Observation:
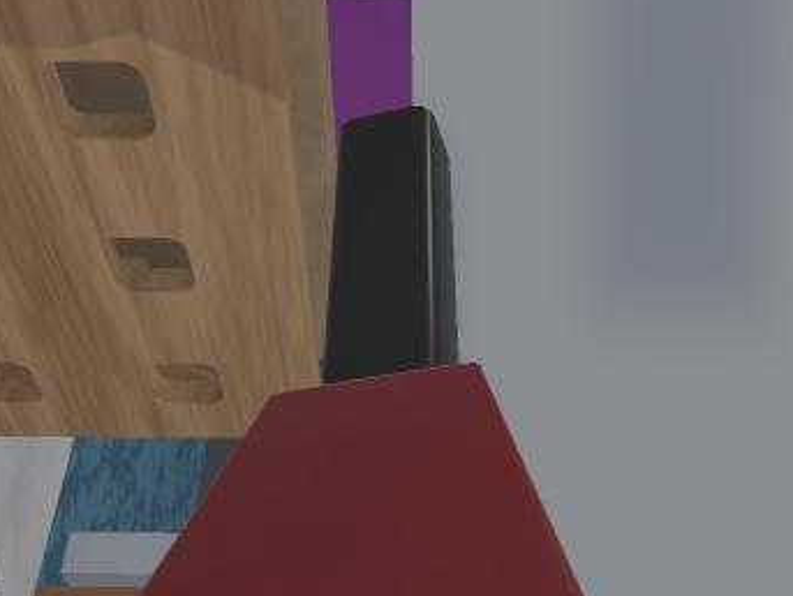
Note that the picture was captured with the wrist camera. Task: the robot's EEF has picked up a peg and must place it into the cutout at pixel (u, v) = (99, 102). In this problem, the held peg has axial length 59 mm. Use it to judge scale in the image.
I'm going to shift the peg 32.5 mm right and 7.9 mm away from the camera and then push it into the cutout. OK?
No. That move goes the wrong way. Twist the peg 16.4 degrees clockwise, as seen from its tail end. Shift the peg 32.5 mm left and 7.9 mm away from the camera. Then slide it straight in.
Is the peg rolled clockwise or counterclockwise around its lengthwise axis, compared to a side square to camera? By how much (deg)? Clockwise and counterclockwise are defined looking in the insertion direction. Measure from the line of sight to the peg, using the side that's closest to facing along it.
Counterclockwise, 17.0 degrees
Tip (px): (395, 147)
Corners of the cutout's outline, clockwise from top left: (35, 63), (138, 63), (158, 139), (62, 139)
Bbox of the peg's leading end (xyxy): [334, 102, 453, 189]
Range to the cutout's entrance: 11.3 cm
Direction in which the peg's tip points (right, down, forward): [0.01, -0.73, 0.68]
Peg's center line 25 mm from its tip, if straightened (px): (393, 339)
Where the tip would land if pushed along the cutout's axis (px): (395, 104)
